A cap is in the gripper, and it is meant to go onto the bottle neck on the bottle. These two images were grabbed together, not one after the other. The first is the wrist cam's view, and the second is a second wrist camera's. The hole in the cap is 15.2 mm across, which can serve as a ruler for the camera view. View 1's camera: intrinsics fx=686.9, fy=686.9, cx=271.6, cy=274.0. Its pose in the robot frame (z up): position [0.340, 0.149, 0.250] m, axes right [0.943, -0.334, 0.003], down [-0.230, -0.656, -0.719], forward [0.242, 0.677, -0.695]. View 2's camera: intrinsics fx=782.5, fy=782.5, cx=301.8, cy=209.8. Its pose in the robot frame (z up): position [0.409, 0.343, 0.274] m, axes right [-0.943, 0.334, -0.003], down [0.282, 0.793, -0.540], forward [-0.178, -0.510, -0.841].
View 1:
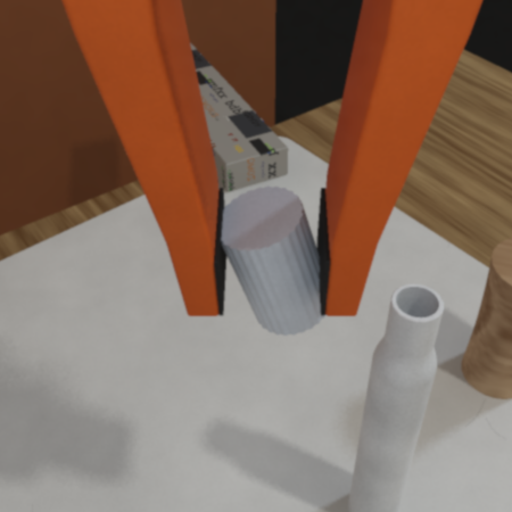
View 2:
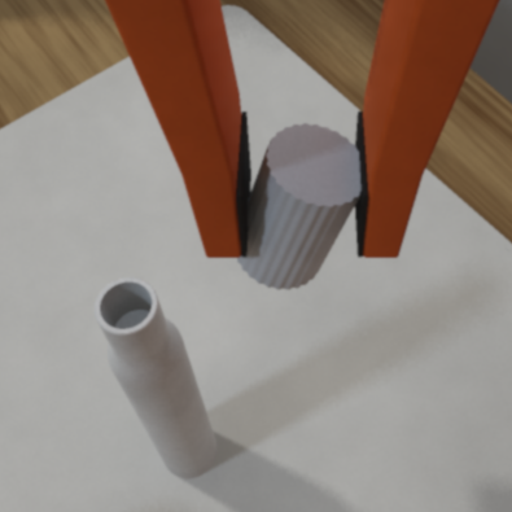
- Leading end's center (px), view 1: [292, 303]
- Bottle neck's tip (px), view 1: [417, 301]
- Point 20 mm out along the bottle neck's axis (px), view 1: [429, 246]
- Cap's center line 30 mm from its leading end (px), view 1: [259, 219]
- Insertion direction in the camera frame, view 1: [0.00, 0.72, 0.70]
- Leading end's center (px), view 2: [278, 250]
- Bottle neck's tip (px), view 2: [126, 305]
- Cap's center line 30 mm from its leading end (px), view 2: [316, 166]
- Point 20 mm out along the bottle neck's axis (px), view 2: [106, 261]
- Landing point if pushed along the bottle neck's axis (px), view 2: [279, 269]
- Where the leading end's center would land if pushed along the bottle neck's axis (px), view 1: [292, 326]
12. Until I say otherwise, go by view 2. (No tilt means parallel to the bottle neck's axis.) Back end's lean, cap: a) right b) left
a
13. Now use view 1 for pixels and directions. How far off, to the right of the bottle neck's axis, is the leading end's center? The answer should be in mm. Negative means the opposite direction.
-32.0
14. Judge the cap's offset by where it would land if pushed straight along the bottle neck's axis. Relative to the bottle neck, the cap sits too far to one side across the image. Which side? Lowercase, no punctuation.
left
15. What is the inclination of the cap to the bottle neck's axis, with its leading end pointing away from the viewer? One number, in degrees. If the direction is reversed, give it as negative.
6.6
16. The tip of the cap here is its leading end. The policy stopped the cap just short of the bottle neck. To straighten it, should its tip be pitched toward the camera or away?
Its tip should be pitched toward the camera.
